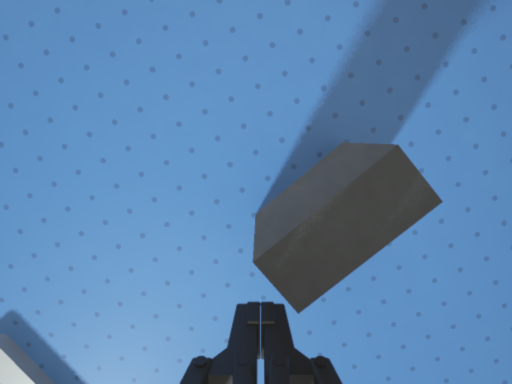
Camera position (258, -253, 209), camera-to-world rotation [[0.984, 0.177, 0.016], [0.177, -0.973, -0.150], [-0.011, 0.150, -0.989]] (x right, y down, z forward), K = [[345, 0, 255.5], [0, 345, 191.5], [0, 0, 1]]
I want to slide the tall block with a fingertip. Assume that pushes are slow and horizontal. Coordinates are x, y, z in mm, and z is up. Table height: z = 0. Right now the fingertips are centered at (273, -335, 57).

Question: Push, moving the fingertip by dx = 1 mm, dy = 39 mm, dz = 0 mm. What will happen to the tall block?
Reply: It slides, and turns clockwise by about 15° (seen from above).

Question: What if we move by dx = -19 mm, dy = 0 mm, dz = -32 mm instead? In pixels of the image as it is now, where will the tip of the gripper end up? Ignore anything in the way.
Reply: (226, 283)

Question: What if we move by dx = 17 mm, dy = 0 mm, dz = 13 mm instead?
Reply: (300, 341)
